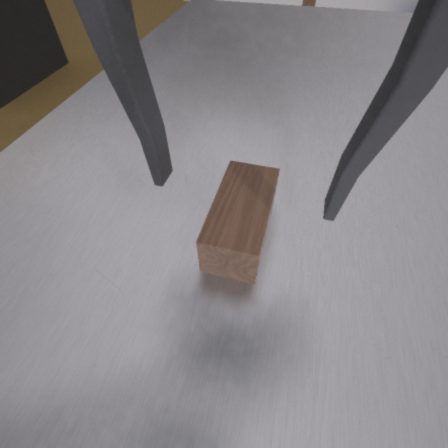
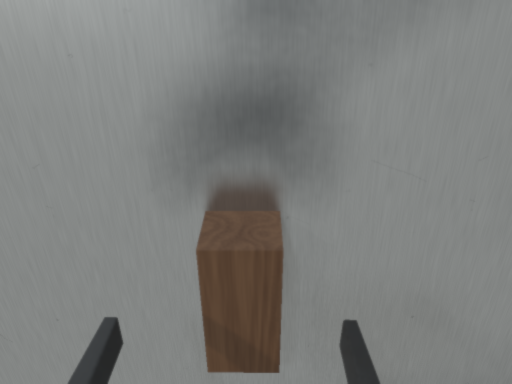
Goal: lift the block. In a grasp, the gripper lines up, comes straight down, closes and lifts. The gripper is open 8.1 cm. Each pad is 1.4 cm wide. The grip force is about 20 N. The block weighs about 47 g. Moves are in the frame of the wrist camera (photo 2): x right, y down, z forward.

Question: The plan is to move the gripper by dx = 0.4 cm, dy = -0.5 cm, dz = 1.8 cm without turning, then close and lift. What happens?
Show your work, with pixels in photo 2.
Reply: Open fingertips: [144, 303] and [340, 306]
Their height above the table: 3.6 cm
Way in: clear.
Between the pads: nothing. They close 0.6 cm short of it.
Answer: The fingers miss it, and close on air.
